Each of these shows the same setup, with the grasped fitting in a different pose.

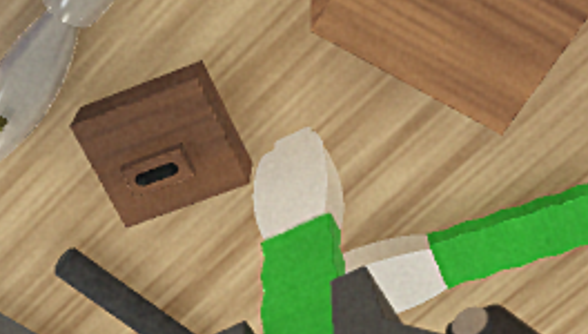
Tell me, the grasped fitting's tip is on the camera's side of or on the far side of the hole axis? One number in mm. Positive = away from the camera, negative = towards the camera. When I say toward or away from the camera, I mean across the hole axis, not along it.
-16
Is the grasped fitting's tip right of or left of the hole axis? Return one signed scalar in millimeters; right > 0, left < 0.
+29
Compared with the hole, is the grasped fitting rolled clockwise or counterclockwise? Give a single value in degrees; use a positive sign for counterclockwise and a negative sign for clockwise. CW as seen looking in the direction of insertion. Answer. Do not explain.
+2.9
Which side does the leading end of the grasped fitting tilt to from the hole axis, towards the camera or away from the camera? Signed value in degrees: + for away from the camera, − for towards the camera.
+2.7
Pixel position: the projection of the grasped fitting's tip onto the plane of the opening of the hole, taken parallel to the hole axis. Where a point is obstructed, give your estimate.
[294, 134]

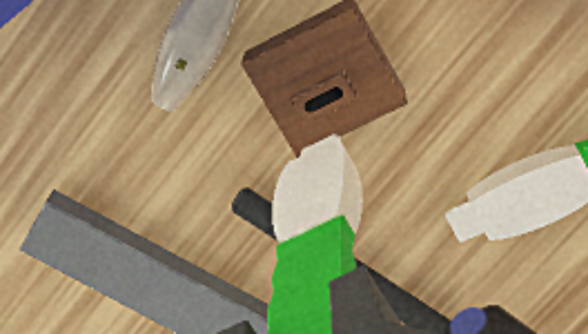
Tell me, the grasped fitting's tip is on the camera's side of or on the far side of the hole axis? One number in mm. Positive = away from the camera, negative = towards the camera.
0
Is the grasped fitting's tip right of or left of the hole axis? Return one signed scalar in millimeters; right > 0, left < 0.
0
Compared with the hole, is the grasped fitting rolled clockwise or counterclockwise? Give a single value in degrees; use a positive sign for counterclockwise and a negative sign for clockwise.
0.0
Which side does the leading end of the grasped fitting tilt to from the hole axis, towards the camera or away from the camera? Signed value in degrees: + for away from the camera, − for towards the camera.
0.0
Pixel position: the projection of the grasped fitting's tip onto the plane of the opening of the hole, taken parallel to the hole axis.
[323, 100]

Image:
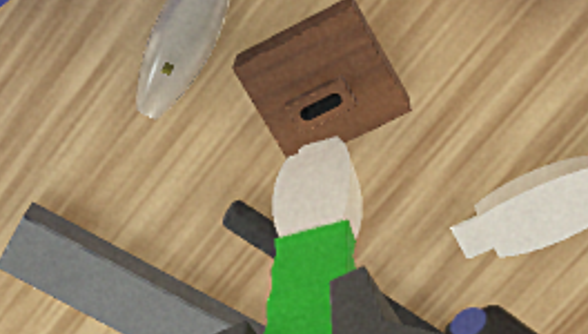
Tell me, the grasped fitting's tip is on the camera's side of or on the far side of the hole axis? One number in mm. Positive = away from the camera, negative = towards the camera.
+5
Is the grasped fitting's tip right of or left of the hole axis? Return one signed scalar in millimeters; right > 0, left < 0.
+1
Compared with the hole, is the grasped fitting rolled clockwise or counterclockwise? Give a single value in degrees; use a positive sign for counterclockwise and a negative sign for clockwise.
-10.9
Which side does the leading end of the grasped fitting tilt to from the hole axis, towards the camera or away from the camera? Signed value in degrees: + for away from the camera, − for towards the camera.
0.0
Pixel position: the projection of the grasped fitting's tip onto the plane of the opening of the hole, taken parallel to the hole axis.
[322, 125]

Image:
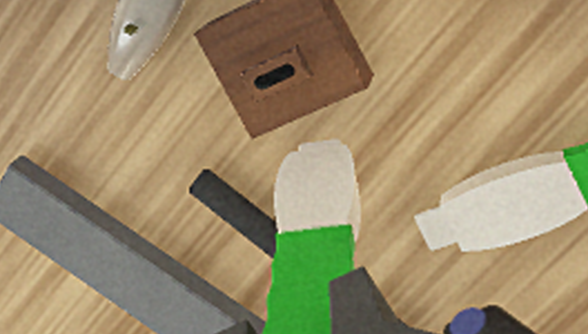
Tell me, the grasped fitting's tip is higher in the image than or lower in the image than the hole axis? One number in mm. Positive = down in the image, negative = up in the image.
+12
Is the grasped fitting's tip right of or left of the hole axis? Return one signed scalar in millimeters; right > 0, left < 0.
+13
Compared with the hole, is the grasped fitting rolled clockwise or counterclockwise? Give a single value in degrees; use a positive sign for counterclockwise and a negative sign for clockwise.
-19.6
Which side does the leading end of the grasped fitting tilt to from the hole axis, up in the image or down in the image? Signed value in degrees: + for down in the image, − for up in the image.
-1.7
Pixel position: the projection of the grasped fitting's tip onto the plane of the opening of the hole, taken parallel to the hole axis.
[328, 130]

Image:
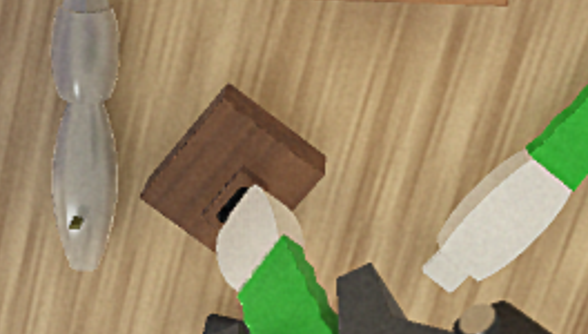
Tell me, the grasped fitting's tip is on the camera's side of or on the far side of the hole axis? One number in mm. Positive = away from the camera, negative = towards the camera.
-2
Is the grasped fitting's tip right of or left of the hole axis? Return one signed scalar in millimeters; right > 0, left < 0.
+2
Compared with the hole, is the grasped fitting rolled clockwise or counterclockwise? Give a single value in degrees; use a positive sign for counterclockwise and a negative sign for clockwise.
-0.5
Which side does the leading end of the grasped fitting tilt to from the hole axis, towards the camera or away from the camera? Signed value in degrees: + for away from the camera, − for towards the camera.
+13.9
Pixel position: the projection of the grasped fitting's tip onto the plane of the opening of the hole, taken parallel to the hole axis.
[244, 200]

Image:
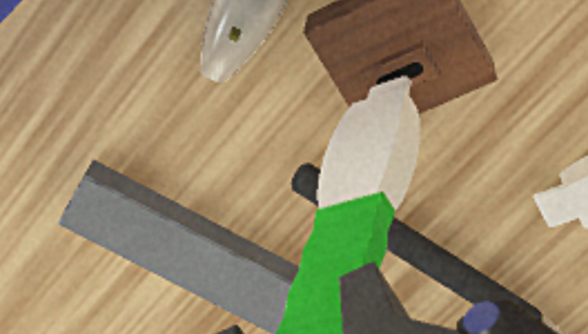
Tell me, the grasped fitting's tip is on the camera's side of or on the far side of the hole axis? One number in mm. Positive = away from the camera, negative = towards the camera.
+1
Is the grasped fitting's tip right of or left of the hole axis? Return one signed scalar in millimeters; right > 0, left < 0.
-2
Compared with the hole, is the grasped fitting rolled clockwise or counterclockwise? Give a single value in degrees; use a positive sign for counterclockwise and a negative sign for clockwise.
0.0
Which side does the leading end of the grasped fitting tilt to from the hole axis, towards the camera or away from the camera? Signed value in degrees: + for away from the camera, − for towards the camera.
-5.8
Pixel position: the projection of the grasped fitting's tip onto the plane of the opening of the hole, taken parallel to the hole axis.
[390, 80]

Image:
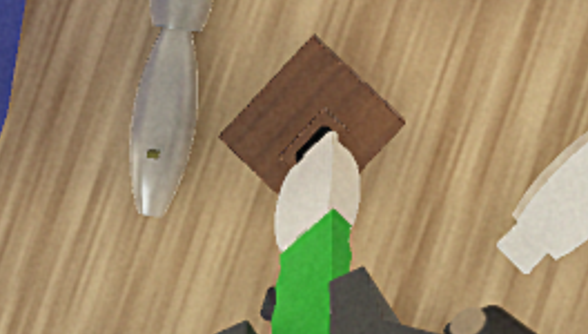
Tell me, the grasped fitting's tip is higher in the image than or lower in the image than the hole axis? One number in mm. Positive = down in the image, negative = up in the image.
0
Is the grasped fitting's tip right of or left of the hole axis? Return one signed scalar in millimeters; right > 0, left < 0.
+2
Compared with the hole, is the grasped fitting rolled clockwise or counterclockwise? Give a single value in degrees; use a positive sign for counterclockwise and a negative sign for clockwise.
-2.7
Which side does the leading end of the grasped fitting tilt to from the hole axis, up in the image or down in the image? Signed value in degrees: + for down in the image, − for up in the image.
-15.5
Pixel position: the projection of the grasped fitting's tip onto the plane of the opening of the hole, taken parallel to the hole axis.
[321, 143]

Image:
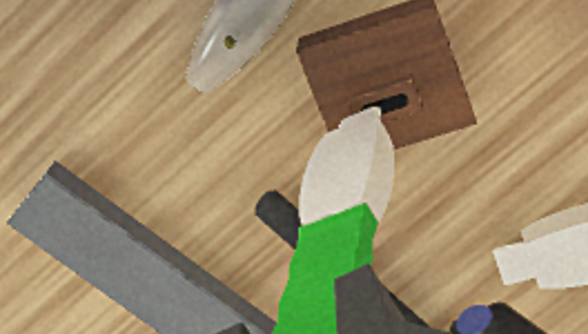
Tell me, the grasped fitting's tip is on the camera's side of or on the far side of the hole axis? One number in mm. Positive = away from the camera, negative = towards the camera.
+2
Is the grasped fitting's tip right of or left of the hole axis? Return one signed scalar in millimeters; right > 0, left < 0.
-5
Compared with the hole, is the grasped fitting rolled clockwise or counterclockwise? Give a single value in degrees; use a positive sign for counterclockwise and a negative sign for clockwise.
+8.6
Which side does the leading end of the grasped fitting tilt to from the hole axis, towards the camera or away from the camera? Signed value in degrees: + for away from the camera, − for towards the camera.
-5.6
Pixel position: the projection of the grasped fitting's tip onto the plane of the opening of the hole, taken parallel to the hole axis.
[360, 115]
